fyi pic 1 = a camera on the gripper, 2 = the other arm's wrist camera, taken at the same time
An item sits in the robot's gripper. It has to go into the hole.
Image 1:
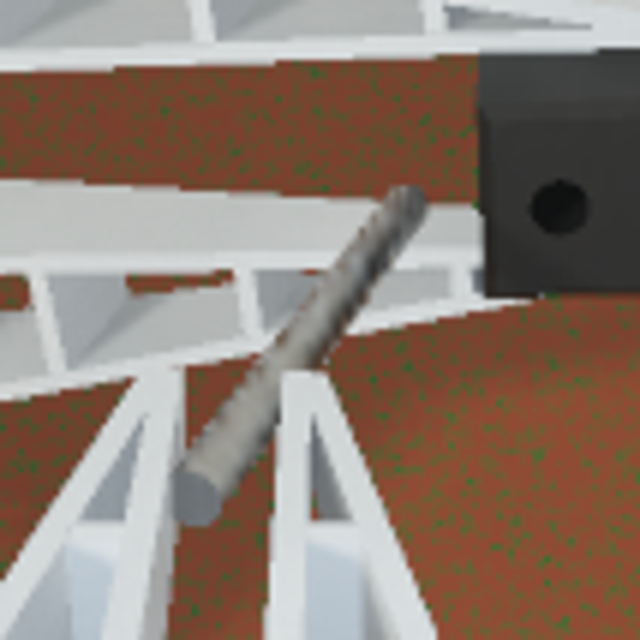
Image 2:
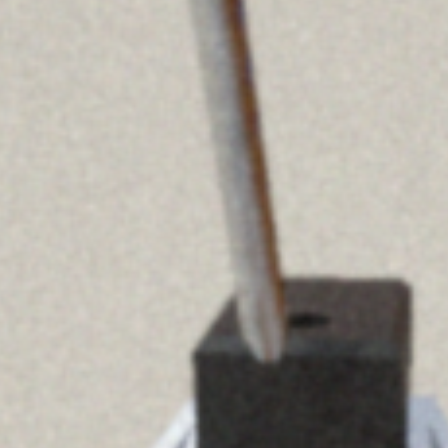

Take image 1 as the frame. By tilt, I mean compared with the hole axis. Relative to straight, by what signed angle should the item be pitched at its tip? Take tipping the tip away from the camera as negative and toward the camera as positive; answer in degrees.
+4°

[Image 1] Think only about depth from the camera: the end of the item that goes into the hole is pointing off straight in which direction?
Away from the camera

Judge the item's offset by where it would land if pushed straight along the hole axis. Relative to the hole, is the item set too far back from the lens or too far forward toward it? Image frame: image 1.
Too far forward toward the lens, 1.0 mm.

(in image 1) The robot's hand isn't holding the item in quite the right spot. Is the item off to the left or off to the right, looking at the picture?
It's off to the left.

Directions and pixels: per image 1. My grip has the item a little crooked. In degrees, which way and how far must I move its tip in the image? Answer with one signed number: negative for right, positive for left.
12°

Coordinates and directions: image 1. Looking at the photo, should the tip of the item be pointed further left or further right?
It should be pointed further left.
